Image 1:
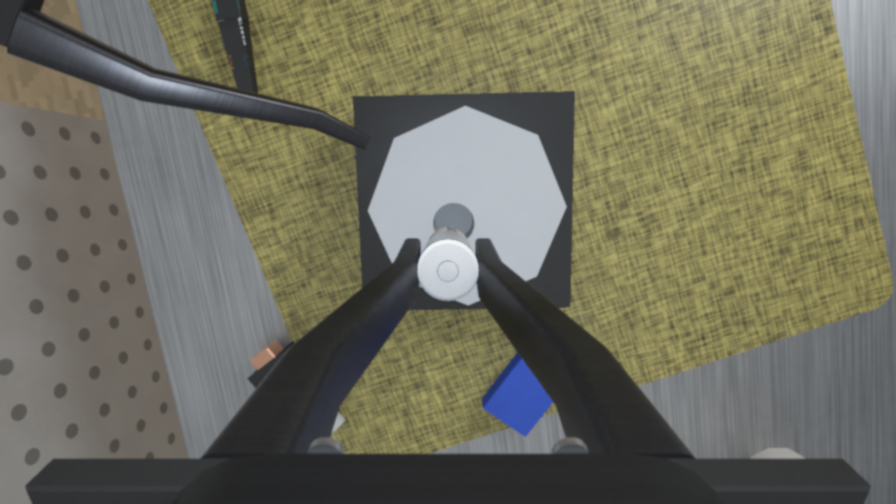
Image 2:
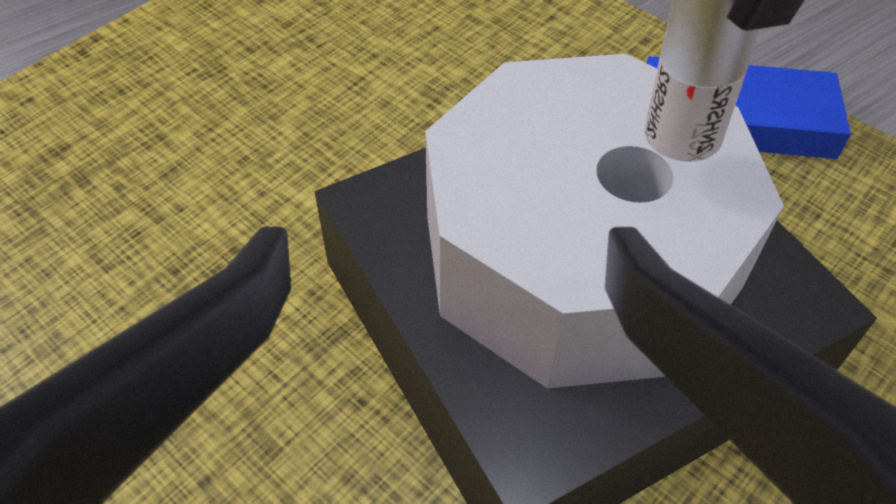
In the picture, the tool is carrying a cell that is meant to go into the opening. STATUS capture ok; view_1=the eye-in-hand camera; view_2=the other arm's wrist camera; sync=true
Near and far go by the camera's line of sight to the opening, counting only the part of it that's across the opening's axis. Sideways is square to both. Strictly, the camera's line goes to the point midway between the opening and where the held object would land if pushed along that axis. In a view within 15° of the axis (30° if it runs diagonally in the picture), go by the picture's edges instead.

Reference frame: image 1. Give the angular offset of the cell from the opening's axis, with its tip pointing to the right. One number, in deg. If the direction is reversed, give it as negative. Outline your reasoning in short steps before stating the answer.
Tip at x=448, y=248
50 mm back along its center line: x=448, y=262
If it were straight, that would be at x=446, y=266
The difference has a component of 1.6 px to the right
At about 2.61 px/mm, that's 1.6 / 2.61 = 0.6 mm
Its rear end leans asin(0.6 / 50) = 1° that way, so its tip points to the left
Final answer: -1

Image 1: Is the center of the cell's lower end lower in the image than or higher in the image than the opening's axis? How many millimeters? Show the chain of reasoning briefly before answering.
Tip at x=448, y=248, opening at x=453, y=223
Gap along the axis ≈ 12.7 mm
Pushed straight in, it lands at x=448, y=245
Its miss has a component of 21.5 px toward the bottom of the picture
Scale that way ≈ 1.92 px/mm
Offset = 21.5 / 1.92 = 11.2 mm
Final answer: 11.2 mm lower

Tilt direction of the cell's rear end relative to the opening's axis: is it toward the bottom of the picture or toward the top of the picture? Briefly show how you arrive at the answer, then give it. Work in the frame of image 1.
Tip at x=448, y=248
50 mm back along its center line: x=448, y=262
If it were straight, that would be at x=446, y=266
The difference has a component of 4.2 px toward the top of the picture
At about 2.57 px/mm, that's 4.2 / 2.57 = 1.6 mm
Its rear end leans asin(1.6 / 50) = 2° that way, so its tip points toward the bottom of the picture
Final answer: Up

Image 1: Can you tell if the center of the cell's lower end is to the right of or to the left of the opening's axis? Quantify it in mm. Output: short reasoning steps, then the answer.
Tip at x=448, y=248, opening at x=453, y=223
Gap along the axis ≈ 12.7 mm
Pushed straight in, it lands at x=448, y=245
Its miss has a component of 5.4 px to the left
Scale that way ≈ 1.93 px/mm
Offset = 5.4 / 1.93 = 2.8 mm
Final answer: 2.8 mm left
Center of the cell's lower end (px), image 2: x=683, y=134
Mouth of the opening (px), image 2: x=634, y=173
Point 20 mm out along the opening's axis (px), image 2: x=648, y=121
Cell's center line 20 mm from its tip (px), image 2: x=698, y=77
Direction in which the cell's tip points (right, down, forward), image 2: [0.03, 0.60, 0.80]
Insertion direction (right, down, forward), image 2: [0.00, 0.60, 0.80]
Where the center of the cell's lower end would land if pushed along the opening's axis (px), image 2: x=672, y=166

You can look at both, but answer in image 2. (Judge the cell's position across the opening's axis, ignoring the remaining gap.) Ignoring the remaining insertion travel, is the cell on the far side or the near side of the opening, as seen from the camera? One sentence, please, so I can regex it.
It is on the far side.

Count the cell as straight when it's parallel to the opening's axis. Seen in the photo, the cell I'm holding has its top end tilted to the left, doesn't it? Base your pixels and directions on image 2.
Yes

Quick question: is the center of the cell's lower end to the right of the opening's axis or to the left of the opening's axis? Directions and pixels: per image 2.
Right

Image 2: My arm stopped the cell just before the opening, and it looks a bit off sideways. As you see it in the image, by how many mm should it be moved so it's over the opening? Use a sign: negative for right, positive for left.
+9.6 mm
